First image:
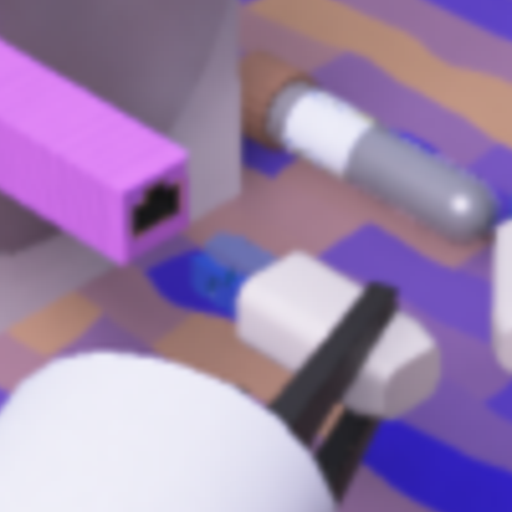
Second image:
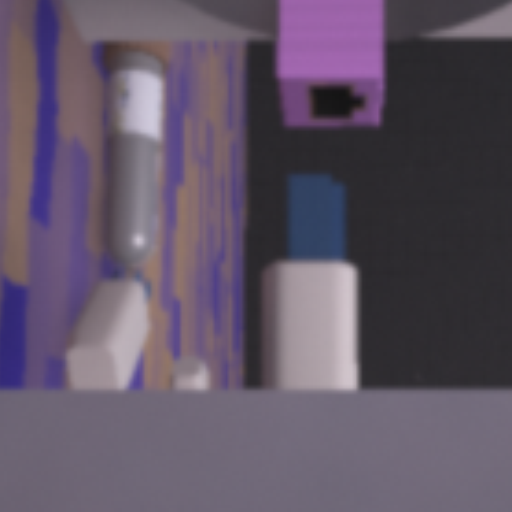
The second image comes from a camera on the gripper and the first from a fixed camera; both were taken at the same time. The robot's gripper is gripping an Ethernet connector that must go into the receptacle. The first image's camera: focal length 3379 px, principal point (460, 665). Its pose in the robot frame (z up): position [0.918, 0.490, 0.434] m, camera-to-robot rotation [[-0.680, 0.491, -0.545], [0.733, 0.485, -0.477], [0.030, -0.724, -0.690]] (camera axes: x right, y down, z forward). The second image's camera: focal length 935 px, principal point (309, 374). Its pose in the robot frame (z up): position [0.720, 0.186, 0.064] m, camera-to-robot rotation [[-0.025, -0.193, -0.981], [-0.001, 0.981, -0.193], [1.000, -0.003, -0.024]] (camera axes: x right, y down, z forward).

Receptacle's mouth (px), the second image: (331, 102)
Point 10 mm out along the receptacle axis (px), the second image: (331, 159)
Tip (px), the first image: (213, 260)
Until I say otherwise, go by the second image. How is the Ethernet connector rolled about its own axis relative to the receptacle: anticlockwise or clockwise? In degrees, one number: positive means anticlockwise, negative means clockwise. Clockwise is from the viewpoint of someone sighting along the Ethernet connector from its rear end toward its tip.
-1
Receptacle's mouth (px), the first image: (156, 209)
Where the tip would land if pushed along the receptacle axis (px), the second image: (310, 102)
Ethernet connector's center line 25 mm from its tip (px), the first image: (310, 320)
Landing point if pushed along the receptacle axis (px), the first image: (156, 225)
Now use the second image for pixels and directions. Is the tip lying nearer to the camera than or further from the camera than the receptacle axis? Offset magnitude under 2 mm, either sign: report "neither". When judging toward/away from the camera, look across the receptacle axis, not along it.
neither
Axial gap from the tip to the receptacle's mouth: 15.0 mm
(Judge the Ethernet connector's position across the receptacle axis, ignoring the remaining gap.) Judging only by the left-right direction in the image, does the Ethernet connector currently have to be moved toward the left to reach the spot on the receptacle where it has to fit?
No
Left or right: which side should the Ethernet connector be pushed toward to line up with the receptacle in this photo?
right
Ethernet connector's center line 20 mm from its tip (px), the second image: (309, 307)
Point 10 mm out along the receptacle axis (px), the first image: (194, 232)
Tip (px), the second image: (310, 188)
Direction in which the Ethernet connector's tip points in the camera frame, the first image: [-0.73, -0.49, 0.48]
